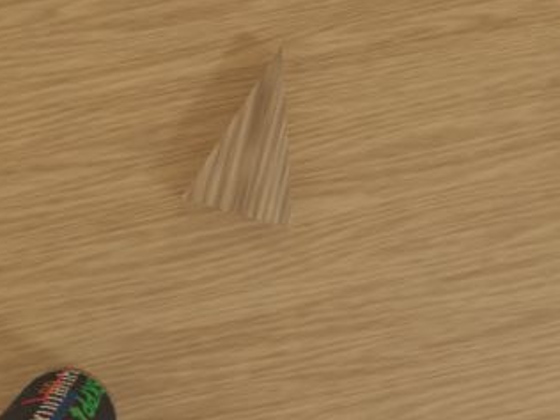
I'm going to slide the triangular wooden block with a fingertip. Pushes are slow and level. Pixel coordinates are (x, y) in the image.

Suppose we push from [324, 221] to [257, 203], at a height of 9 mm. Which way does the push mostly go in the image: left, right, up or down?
left

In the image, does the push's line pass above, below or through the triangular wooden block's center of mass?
Below it

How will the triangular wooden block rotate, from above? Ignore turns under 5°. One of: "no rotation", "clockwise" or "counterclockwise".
clockwise
